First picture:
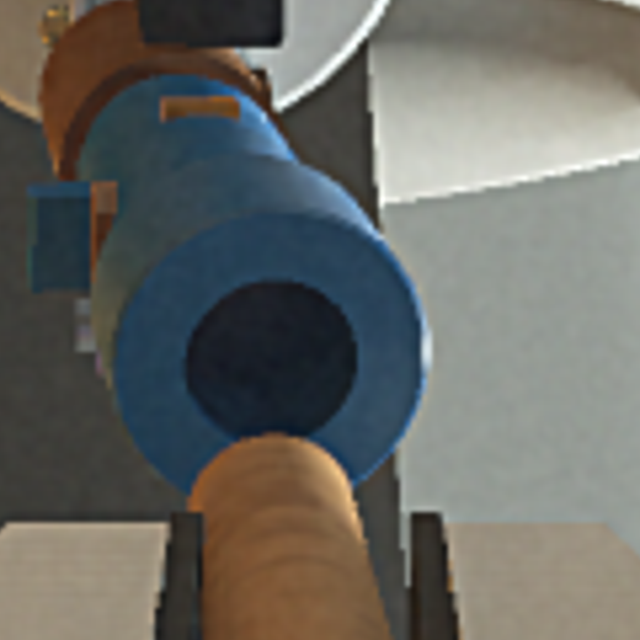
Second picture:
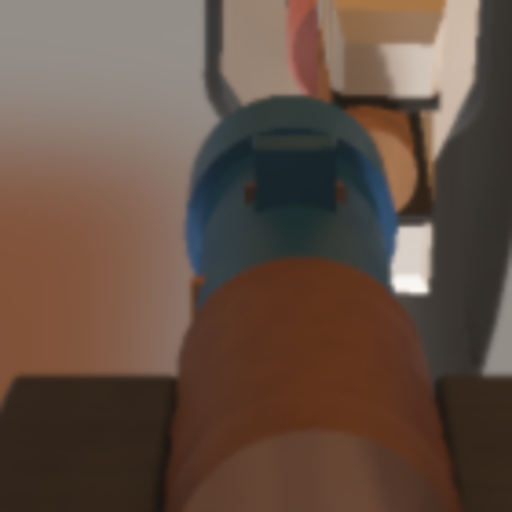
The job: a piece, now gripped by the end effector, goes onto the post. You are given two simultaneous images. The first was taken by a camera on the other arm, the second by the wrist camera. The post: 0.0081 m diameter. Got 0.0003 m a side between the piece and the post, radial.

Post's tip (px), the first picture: (270, 512)
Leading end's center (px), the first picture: (271, 363)
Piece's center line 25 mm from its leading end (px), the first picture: (203, 223)
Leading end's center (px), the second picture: (288, 190)
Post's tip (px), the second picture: (367, 175)
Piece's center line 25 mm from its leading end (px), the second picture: (296, 299)
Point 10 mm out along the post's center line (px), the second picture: (371, 222)
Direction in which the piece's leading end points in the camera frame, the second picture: [-0.03, -0.14, 0.99]
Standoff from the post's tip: 0.0030 m
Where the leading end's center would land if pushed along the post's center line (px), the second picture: (289, 177)
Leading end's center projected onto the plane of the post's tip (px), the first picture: (277, 386)
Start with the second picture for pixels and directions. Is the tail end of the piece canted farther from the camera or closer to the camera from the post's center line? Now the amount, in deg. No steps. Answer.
4 degrees closer
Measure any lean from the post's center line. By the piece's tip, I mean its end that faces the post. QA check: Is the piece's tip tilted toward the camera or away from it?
The tip is tilted 4° away from the camera.
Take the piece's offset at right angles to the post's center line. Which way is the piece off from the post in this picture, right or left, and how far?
Left, 6.5 mm
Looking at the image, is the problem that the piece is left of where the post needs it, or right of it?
It's left of it.
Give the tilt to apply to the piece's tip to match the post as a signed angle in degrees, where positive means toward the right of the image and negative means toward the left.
+2°
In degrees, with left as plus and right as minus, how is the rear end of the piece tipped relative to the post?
-2°
